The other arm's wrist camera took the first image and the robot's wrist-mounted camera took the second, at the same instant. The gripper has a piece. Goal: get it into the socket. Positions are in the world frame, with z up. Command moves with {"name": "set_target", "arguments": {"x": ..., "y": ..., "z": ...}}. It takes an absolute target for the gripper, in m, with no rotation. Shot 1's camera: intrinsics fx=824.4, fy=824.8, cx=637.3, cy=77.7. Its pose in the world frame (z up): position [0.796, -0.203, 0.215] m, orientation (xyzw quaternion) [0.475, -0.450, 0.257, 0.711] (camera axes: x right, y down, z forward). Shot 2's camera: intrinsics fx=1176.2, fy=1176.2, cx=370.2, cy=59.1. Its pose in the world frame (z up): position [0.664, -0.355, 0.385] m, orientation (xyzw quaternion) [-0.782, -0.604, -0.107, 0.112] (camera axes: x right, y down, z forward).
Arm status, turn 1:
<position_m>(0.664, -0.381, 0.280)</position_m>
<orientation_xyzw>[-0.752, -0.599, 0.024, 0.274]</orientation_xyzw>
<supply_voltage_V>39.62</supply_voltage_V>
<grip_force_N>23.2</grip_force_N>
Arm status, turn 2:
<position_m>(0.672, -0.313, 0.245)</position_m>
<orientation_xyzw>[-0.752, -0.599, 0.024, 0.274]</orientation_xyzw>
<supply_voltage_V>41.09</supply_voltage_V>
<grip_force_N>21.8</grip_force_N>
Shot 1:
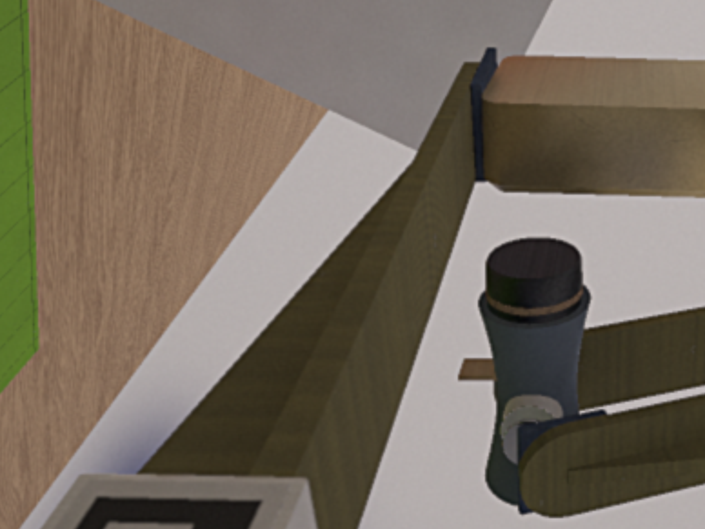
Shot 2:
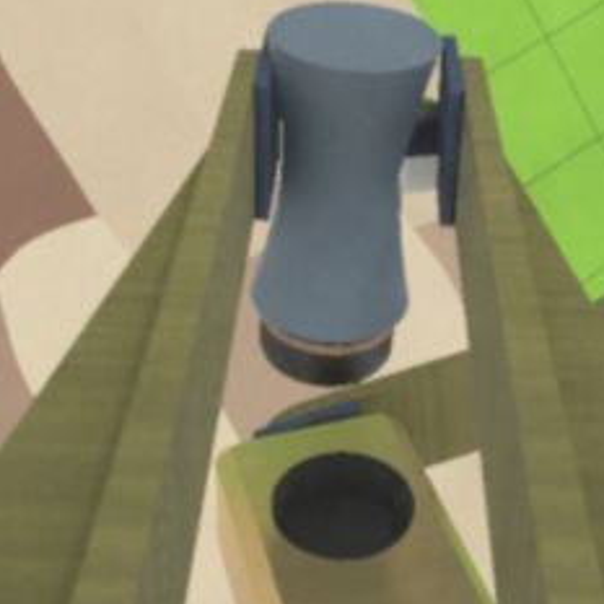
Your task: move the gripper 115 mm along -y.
{"name": "set_target", "arguments": {"x": 0.672, "y": -0.428, "z": 0.245}}
